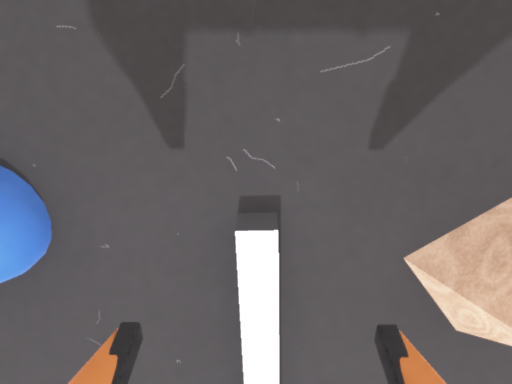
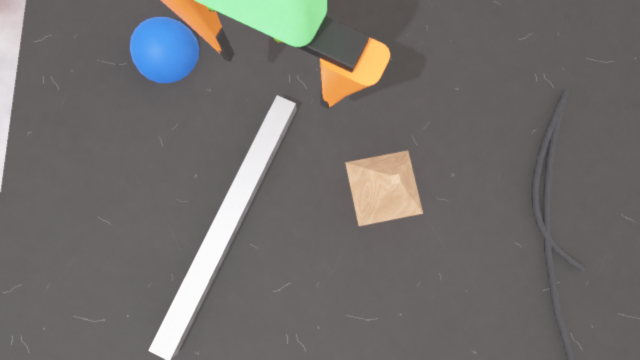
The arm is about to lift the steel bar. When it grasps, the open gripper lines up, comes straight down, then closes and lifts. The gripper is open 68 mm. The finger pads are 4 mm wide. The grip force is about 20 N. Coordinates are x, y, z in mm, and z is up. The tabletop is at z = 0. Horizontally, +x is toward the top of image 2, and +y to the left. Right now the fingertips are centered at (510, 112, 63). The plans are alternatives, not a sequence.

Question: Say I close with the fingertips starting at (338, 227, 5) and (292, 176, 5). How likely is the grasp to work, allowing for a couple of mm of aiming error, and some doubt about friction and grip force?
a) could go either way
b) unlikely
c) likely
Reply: b

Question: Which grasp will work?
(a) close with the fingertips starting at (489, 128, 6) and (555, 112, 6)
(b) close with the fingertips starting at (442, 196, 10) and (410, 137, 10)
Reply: (b)

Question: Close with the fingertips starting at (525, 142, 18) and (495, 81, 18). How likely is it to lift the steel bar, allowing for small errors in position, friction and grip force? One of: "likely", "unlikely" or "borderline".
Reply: unlikely

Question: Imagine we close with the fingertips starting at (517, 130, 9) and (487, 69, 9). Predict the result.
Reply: It swings in the fingers, since they grip too far from its center of mass.

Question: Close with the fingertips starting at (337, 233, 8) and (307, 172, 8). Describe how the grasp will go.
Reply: It swings in the fingers, since they grip too far from its center of mass.

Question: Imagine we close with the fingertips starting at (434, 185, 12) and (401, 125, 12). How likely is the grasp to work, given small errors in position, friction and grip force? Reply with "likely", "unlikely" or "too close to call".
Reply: too close to call

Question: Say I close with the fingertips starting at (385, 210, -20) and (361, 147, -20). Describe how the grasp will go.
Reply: A finger hits the table on the way in.

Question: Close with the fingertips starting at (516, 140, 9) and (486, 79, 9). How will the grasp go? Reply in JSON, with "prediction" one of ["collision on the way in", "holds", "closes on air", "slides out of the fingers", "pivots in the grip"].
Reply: {"prediction": "pivots in the grip"}
